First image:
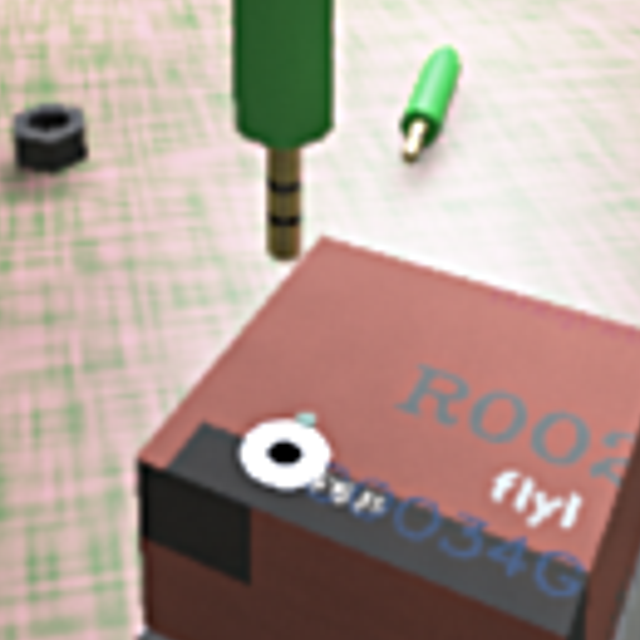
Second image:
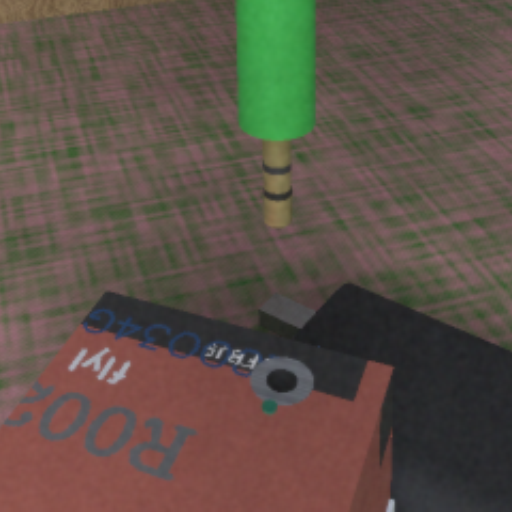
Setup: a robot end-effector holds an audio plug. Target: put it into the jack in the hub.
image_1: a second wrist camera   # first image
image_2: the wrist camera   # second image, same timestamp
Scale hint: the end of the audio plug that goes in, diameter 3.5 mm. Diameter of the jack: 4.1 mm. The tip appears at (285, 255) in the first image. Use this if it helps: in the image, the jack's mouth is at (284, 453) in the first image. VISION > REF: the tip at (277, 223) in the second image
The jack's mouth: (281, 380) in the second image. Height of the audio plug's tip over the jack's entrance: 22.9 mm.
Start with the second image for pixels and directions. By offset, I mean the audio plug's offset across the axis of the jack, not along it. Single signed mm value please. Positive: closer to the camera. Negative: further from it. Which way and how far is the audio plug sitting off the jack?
-0.6
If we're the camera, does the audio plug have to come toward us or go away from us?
toward us
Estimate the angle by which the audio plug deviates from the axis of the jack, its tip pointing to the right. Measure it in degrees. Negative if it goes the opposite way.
0.0
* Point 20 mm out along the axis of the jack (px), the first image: (283, 278)
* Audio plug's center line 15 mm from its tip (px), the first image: (283, 113)
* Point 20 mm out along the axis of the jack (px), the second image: (280, 246)
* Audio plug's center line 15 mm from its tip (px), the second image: (276, 113)
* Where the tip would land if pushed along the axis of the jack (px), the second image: (279, 377)
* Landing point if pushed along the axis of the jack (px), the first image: (287, 458)
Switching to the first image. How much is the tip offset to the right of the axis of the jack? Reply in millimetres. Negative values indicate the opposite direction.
0.2
